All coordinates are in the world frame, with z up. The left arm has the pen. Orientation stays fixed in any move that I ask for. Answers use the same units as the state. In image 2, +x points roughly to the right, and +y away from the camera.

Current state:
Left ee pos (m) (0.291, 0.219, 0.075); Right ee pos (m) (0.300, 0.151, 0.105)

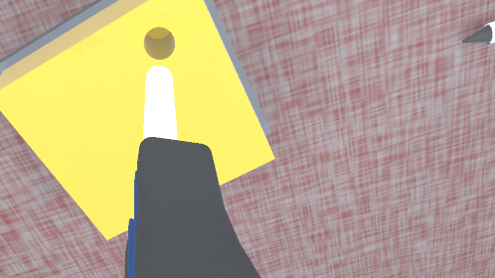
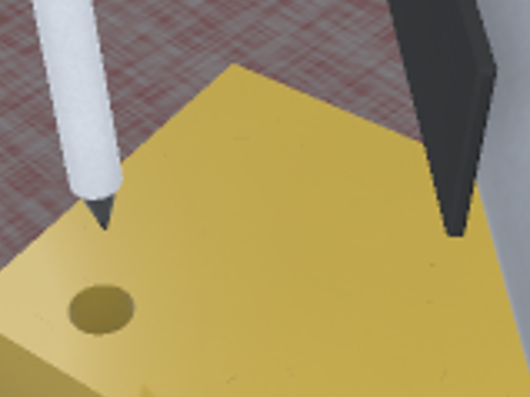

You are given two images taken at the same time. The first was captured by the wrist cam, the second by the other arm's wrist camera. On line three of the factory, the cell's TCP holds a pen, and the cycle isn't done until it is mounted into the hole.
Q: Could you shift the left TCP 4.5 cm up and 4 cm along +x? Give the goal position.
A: (0.331, 0.219, 0.120)
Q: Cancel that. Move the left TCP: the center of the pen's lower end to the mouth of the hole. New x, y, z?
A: (0.289, 0.219, 0.059)
